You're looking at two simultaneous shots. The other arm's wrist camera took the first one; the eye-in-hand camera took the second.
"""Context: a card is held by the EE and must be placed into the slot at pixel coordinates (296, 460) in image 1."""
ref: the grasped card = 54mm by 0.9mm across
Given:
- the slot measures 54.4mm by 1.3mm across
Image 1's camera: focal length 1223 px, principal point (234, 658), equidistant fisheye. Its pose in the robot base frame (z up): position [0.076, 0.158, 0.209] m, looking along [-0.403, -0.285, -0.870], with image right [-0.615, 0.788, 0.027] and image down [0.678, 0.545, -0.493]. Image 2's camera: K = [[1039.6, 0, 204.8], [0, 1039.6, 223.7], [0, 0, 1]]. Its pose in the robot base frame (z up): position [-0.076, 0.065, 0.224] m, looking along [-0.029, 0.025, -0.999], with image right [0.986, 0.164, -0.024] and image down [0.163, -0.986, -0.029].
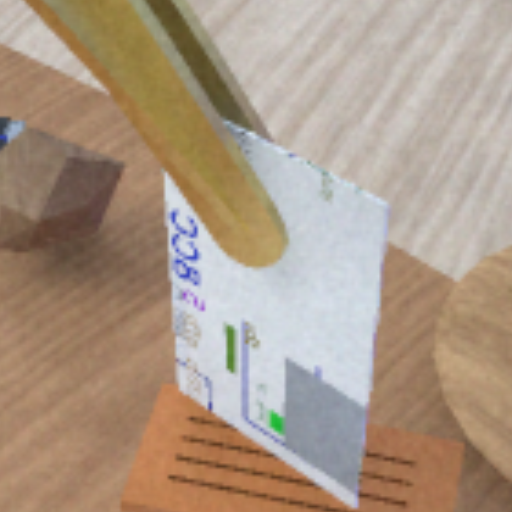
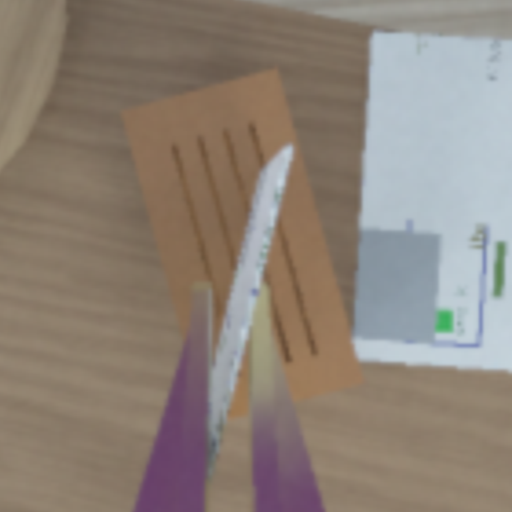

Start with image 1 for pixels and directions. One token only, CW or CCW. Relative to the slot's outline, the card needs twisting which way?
CCW
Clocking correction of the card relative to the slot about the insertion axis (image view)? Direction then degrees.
CCW 29 deg
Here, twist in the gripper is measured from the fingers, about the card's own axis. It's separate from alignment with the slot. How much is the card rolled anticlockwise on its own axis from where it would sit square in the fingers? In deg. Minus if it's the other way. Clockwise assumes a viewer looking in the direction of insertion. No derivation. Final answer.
-14
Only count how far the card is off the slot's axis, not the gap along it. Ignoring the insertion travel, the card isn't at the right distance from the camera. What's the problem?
It's too far from the camera.
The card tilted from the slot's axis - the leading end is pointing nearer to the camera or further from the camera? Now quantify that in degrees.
0°
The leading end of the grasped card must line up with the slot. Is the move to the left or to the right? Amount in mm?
7.5 mm right
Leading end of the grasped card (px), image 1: (264, 446)
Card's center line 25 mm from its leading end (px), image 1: (265, 372)
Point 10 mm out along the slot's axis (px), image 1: (299, 432)
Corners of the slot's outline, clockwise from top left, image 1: (186, 436), (408, 481), (407, 485), (184, 440)
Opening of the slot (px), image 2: (231, 253)
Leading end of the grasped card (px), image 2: (234, 287)
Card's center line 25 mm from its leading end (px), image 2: (236, 296)
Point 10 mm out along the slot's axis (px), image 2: (231, 253)
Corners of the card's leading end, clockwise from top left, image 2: (260, 176), (263, 177), (209, 399), (205, 398)
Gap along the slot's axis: 1.1 mm
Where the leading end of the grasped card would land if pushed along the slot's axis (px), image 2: (234, 287)
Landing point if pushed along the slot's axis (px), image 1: (264, 449)
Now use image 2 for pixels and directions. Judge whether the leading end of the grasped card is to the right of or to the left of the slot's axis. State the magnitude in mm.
0.8 mm right
